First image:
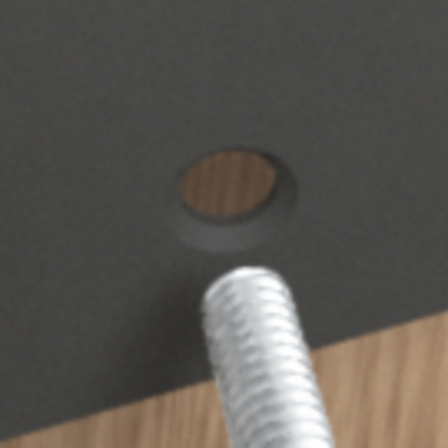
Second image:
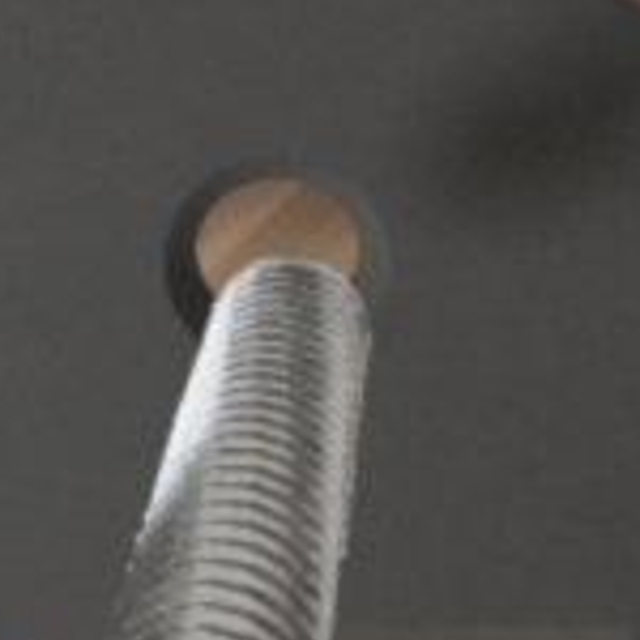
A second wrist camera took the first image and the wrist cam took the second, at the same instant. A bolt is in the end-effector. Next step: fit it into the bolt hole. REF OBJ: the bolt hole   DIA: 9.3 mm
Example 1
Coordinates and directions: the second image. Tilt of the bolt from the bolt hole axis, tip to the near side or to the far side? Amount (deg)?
0.2 deg to the far side
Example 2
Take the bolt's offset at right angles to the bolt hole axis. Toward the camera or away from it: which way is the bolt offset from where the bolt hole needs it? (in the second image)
Toward
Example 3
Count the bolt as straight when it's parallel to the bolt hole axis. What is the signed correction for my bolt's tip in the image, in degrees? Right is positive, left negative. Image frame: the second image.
-4.7°
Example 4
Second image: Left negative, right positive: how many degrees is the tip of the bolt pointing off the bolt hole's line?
4.7°
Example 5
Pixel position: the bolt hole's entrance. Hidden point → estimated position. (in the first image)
[230, 200]
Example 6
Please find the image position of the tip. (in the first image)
[244, 300]
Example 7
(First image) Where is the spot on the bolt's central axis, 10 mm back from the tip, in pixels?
[268, 390]
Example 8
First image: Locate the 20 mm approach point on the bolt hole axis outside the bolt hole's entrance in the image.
[260, 376]
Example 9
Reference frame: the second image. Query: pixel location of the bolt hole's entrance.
[276, 265]
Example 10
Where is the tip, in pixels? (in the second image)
[291, 325]
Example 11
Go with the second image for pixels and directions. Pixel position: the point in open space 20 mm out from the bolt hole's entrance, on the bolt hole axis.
[275, 407]
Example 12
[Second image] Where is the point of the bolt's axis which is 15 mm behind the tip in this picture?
[264, 447]
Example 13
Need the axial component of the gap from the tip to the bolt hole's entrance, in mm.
11
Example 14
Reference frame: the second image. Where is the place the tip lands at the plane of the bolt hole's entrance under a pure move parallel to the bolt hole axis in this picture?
[291, 254]
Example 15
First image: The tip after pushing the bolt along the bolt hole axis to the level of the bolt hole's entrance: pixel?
[229, 209]
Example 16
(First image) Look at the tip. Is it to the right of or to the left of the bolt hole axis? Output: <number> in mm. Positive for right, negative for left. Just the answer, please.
0
